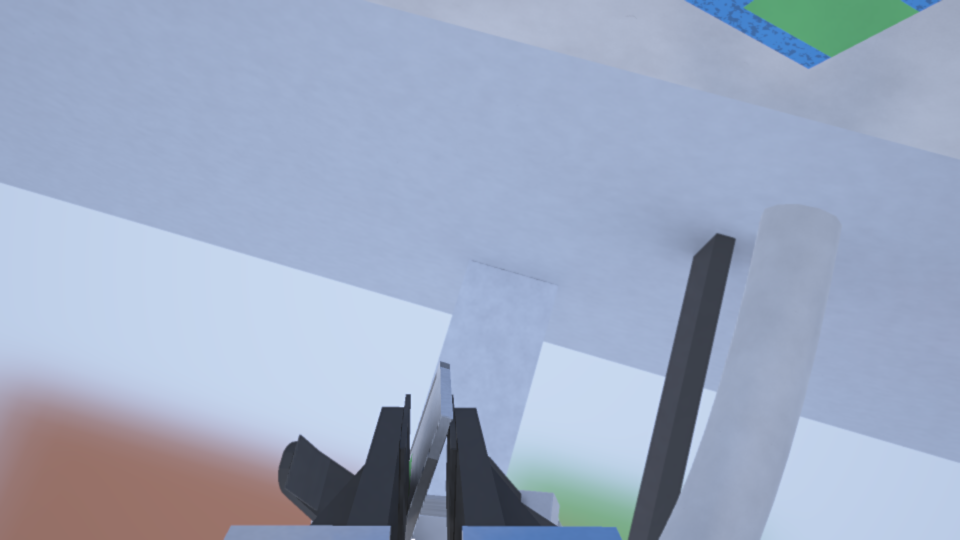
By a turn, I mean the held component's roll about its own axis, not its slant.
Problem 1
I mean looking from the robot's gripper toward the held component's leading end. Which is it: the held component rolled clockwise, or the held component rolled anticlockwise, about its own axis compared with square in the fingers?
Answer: Clockwise
